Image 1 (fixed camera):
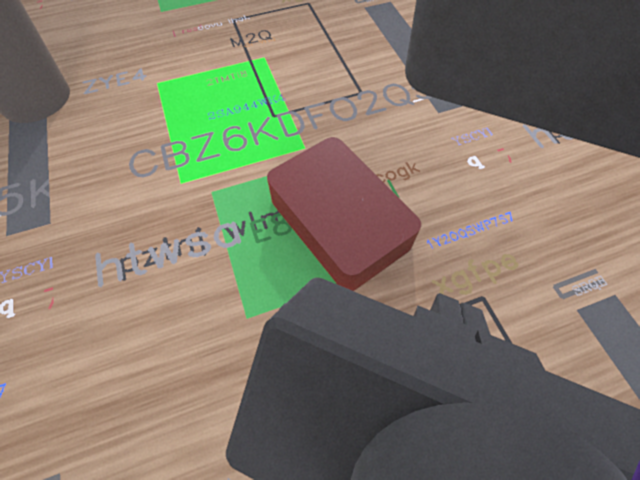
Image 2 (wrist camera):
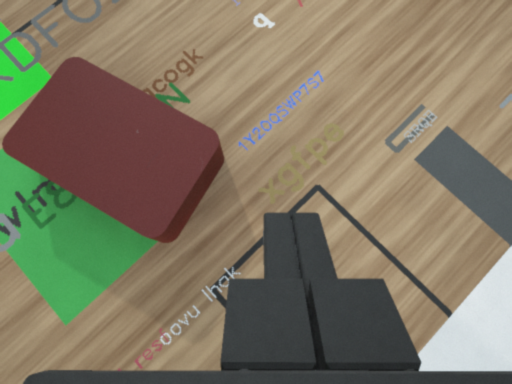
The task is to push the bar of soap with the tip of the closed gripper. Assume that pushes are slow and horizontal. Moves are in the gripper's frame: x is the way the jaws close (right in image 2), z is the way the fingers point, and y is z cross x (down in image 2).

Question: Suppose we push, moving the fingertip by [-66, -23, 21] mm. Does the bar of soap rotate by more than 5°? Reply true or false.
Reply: false

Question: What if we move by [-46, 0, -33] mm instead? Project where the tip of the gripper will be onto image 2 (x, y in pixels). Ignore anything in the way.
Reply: [166, 281]

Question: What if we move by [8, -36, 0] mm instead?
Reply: [316, 150]

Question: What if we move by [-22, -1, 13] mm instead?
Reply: [241, 209]
